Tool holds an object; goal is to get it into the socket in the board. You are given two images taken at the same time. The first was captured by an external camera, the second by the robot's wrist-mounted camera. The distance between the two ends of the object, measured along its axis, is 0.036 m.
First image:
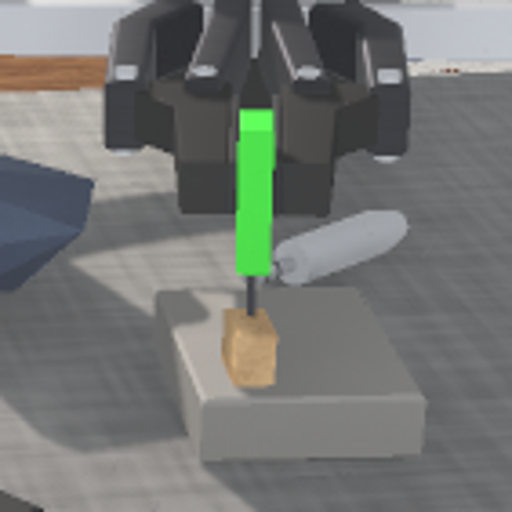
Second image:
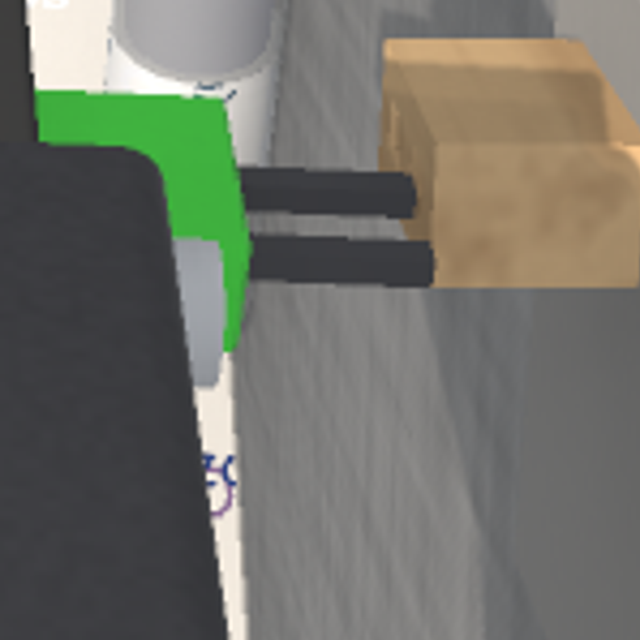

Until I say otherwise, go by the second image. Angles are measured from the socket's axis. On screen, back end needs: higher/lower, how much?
Lower, 2°
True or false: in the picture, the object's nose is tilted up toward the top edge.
False
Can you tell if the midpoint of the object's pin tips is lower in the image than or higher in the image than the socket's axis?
lower
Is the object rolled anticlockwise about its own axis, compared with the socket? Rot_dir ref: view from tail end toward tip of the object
no
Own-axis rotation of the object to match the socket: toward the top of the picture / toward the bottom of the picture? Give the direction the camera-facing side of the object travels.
up
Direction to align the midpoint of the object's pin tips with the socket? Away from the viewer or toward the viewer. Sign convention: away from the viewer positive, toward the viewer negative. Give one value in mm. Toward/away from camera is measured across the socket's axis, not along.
+4.2
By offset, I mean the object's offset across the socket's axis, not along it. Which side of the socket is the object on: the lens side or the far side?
the lens side
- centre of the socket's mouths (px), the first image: [250, 321]
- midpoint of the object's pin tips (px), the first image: [251, 308]
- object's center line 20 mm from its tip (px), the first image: [254, 207]
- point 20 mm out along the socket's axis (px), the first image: [257, 218]
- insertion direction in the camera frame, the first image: [0.01, 0.93, 0.38]
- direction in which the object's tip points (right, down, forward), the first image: [0.04, 0.92, 0.39]
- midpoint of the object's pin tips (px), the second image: [421, 229]
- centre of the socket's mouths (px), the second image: [405, 157]
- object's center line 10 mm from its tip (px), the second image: [209, 220]
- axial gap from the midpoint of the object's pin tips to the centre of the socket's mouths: 0.2 mm
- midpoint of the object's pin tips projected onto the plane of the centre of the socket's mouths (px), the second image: [426, 229]
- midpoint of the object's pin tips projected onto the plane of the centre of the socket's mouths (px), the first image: [251, 310]
